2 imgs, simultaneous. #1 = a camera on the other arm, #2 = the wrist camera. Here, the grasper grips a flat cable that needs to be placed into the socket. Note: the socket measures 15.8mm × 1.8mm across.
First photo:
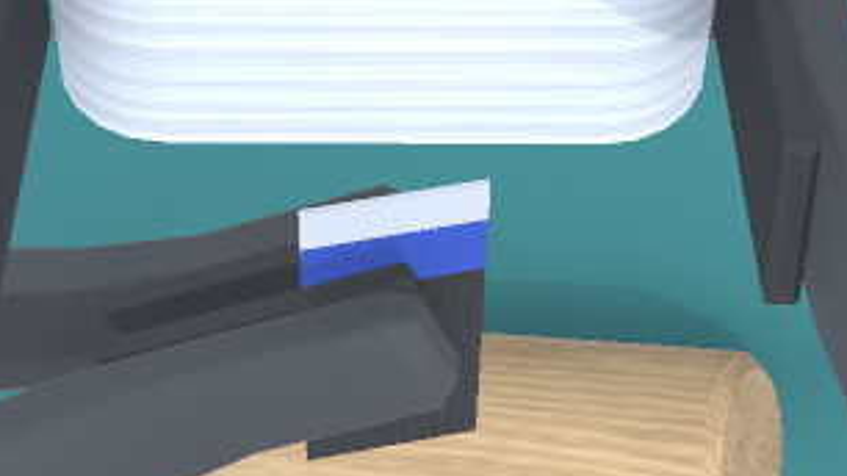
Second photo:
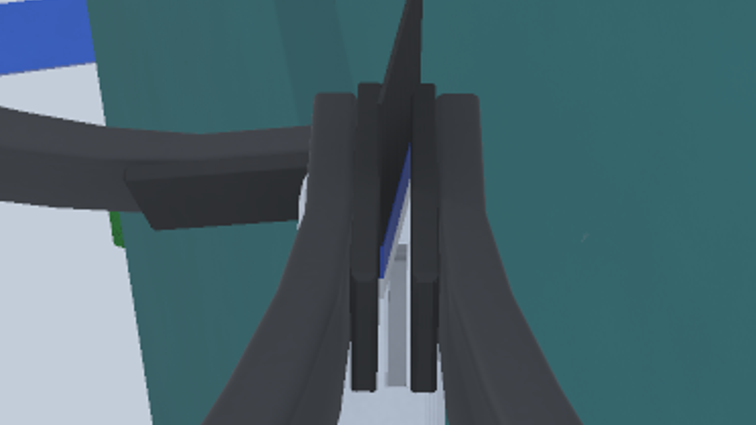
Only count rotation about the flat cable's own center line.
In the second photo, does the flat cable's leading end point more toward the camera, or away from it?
Away
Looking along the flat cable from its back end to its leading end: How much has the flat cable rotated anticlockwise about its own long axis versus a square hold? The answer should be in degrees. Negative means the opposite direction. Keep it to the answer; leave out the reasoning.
-12
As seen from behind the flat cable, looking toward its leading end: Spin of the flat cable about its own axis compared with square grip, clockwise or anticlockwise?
Clockwise
